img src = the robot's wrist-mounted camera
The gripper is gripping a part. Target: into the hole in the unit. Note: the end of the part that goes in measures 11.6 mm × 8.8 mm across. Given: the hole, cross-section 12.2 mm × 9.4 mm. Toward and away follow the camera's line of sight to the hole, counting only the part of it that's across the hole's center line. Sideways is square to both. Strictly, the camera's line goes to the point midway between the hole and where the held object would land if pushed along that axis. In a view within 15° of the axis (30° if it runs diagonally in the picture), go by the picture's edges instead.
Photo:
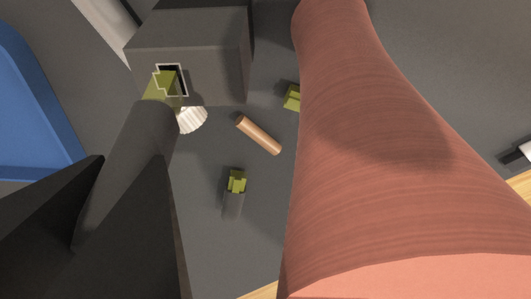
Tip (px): x=170, y=84
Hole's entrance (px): x=172, y=80
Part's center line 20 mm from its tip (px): x=152, y=131
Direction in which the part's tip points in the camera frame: [0.06, -0.79, 0.62]
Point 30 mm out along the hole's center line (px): x=145, y=137
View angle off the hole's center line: 36 degrees

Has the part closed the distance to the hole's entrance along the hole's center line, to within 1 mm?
No
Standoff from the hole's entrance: 8.5 mm
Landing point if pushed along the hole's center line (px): x=176, y=71
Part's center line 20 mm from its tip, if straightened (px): x=151, y=124

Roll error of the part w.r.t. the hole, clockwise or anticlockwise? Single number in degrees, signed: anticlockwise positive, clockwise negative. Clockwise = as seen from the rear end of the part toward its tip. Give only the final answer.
-3

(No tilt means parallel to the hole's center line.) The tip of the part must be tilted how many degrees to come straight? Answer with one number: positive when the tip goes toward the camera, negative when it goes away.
-7°

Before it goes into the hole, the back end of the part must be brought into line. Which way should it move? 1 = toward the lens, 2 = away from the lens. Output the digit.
1

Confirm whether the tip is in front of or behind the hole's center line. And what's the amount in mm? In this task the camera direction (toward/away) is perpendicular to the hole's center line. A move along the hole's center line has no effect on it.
In front, 4.2 mm

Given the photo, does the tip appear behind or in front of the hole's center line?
In front
